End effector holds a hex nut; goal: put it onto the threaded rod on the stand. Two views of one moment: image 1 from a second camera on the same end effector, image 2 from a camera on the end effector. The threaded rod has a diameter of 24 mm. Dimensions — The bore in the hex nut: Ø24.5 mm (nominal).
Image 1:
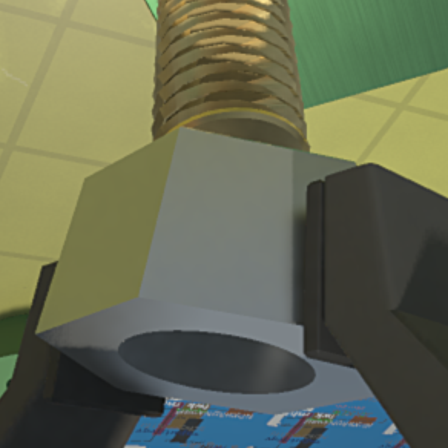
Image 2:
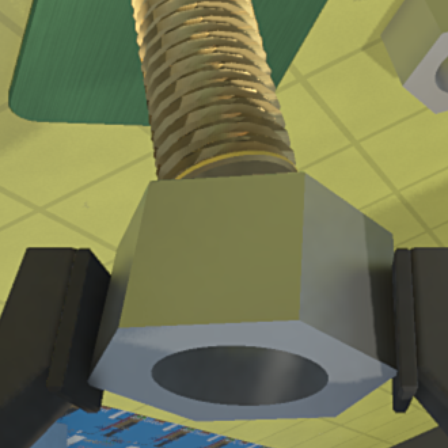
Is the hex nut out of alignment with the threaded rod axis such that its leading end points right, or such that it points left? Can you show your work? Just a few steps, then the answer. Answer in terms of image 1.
Leading end at (244, 206)
20 mm back along its center line: (217, 361)
If it were straight, that would be at (253, 349)
The difference has a component of 36.8 px left
At about 8.3 px/mm, that's 36.8 / 8.3 = 4.4 mm
Its back end leans asin(4.4 / 20) = 13° that way, so its leading end points right
=> right
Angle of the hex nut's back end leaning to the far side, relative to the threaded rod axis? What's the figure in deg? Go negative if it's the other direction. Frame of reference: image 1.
10
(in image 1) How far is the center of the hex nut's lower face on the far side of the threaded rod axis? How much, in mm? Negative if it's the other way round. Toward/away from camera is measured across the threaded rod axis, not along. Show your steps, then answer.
Image 1: leading end at (244, 206), threaded rod at (231, 167)
Image 2: leading end at (253, 239), threaded rod at (232, 198)
Let g be the gap along the axis, d the offset away from image 1's camera, and s the offset to the right in image 1
s ≈ 1.4 mm
In image 1 it looks 5.5 mm out along the axis: 0.79 g + 0.61 d = 5.5
In image 2 it looks 1.8 mm across the axis (right is positive): -0.67 d + 0.74 s = 1.8
Solving: g = 7.8 mm, d = -1.1 mm
=> -1.1
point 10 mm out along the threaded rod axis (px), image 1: (235, 226)
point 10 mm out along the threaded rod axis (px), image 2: (244, 255)
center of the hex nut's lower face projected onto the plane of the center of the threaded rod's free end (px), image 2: (243, 196)
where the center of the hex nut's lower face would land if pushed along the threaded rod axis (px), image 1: (241, 161)
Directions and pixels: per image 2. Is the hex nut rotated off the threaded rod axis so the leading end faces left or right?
right
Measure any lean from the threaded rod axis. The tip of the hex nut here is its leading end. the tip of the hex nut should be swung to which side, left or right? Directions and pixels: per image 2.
left
